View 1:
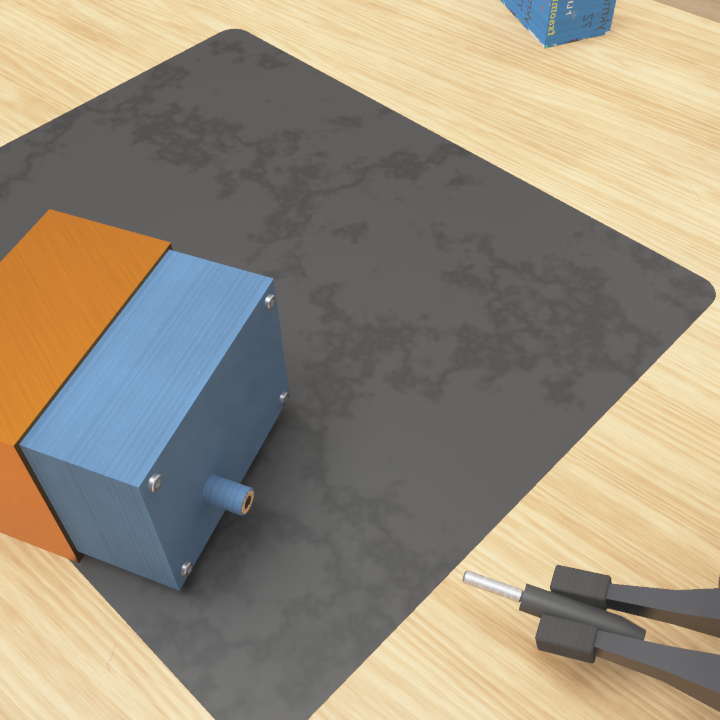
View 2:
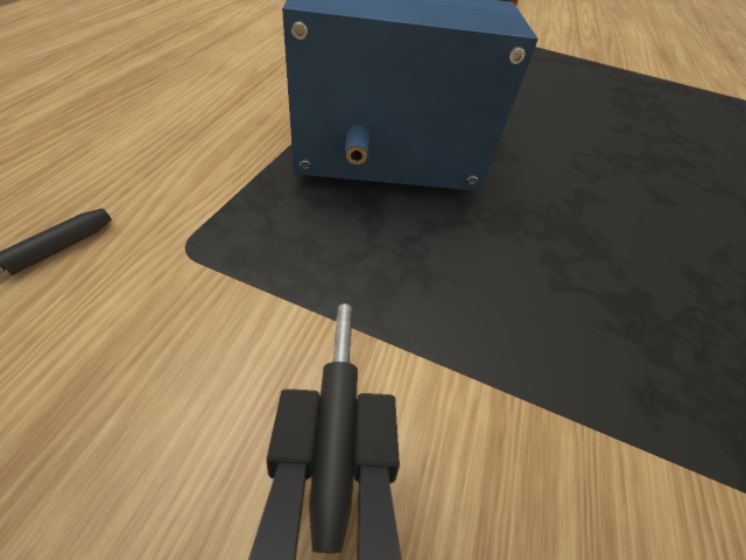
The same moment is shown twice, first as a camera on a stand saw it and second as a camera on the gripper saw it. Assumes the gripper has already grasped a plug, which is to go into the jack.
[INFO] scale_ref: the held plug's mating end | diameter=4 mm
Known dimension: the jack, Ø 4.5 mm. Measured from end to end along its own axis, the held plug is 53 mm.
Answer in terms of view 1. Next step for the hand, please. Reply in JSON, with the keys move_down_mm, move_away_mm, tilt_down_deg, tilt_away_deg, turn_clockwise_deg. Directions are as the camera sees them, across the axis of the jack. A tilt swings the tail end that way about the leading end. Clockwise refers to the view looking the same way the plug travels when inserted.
{"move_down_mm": 0.5, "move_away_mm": 1.0, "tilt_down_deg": 0, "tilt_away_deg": 0, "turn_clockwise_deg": 0}
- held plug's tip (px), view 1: (463, 576)
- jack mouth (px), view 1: (247, 502)
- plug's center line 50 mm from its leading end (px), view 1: (632, 635)
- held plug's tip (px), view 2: (345, 306)
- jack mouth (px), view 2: (356, 155)
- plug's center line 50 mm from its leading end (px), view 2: (328, 531)
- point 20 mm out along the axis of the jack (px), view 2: (354, 188)
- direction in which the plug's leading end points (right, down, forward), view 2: [0.02, -0.77, 0.64]
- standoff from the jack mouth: 7.18 cm
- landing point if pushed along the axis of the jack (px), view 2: (356, 153)
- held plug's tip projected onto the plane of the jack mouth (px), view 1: (247, 500)
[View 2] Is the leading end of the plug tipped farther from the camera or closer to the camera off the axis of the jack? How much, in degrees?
0°
